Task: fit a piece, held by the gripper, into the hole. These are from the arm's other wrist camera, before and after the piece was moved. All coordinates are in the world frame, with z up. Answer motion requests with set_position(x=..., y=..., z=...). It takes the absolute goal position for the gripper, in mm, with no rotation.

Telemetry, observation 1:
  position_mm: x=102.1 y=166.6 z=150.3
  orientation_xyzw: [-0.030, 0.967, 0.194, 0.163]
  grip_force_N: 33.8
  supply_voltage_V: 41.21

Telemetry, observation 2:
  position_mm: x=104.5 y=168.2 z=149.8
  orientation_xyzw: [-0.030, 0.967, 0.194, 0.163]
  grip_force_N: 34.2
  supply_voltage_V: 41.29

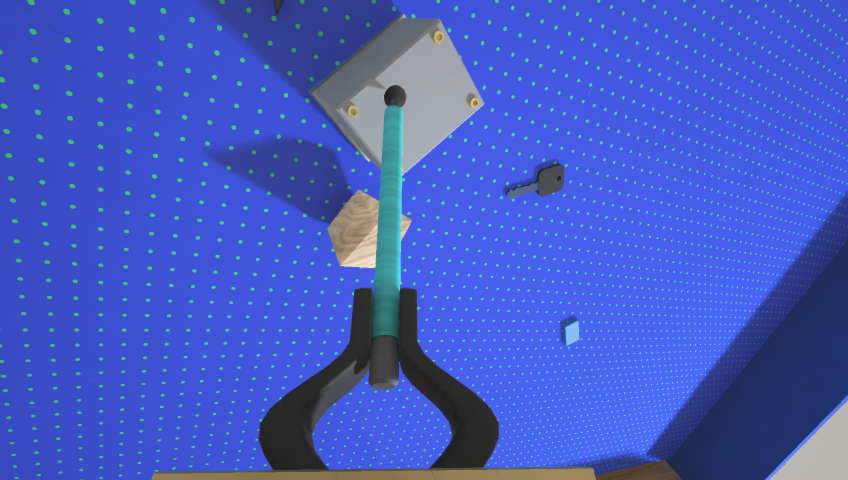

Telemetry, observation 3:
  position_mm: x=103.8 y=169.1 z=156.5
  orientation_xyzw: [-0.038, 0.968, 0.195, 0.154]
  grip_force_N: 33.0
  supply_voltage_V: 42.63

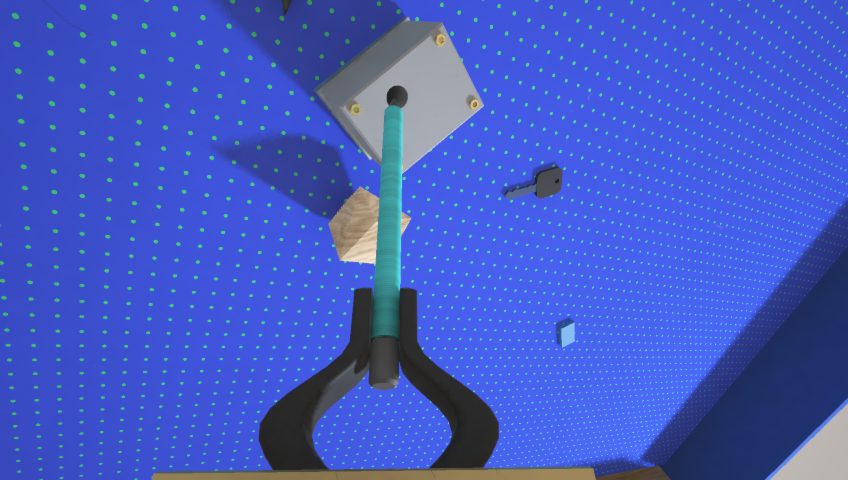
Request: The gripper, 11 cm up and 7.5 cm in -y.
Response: set_position(x=103.8, y=94.1, z=266.5)

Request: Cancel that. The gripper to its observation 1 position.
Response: set_position(x=102.1, y=166.6, z=150.3)
